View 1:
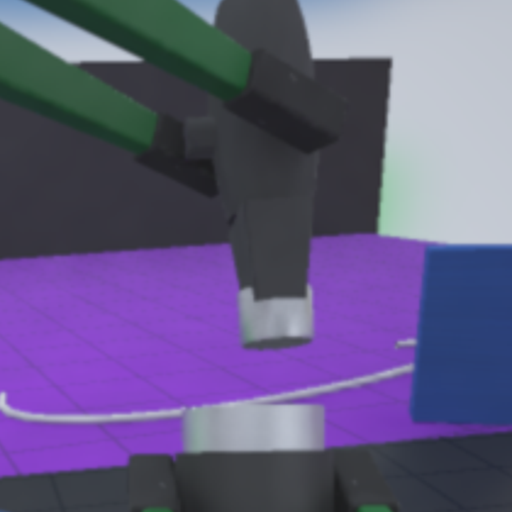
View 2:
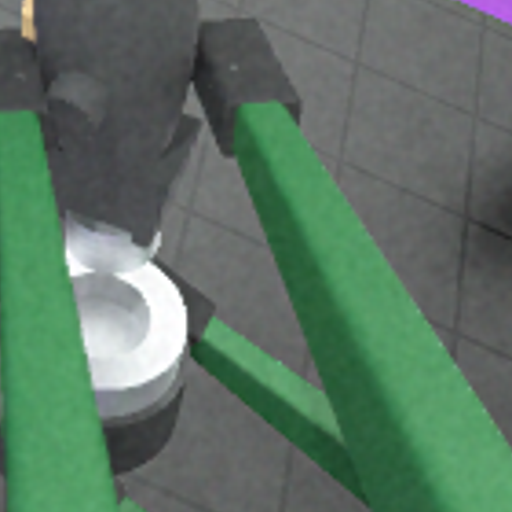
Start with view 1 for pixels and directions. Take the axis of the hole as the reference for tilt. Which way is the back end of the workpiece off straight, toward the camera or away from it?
Away from the camera, by 3.1°.
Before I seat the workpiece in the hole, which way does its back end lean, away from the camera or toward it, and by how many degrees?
Away from the camera, by 3.1 degrees.
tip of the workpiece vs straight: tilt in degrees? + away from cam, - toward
-3.1°
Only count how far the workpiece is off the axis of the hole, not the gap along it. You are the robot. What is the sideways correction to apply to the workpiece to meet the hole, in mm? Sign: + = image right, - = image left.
-4.8 mm
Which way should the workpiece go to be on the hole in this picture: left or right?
left
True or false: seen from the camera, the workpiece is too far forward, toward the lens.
False
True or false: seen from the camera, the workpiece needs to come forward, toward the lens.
True
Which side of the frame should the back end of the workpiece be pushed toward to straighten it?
Right
